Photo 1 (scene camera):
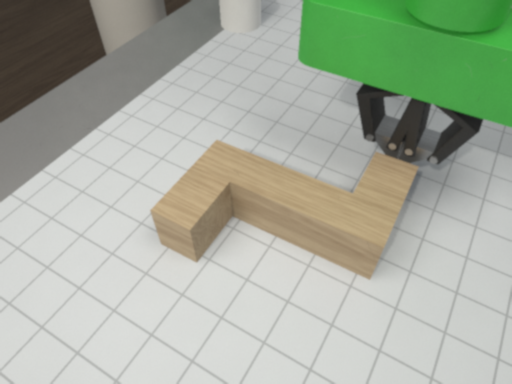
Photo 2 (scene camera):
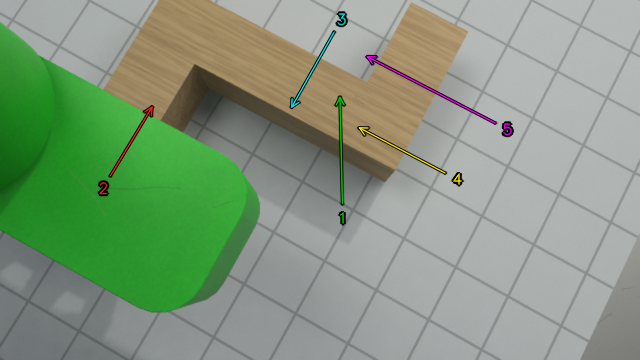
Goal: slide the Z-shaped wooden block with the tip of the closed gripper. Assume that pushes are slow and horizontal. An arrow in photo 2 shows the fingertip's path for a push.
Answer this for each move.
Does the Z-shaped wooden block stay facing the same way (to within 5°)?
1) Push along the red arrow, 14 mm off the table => No
